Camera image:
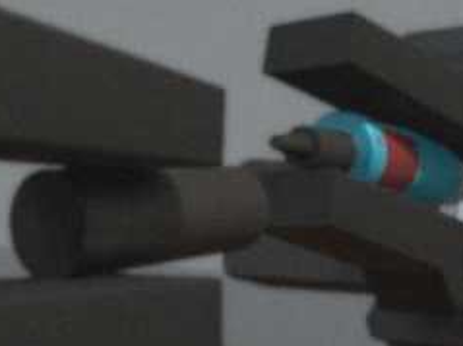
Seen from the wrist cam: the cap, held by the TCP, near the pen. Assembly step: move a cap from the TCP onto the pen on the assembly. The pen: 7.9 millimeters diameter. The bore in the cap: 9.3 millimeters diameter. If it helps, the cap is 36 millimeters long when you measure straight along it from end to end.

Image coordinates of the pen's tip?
(275, 142)

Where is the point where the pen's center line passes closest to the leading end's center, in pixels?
(232, 134)

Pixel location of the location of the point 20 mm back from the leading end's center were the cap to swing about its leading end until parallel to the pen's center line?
(142, 204)

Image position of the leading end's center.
(233, 208)

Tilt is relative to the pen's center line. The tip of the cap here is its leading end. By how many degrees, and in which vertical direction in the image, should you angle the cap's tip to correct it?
4° down

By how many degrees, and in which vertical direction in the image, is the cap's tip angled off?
4° up

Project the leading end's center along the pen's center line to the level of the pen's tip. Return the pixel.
(275, 209)

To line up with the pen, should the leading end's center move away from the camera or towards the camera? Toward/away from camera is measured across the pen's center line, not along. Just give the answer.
Away

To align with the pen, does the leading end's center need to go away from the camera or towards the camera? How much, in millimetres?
1.4 mm away
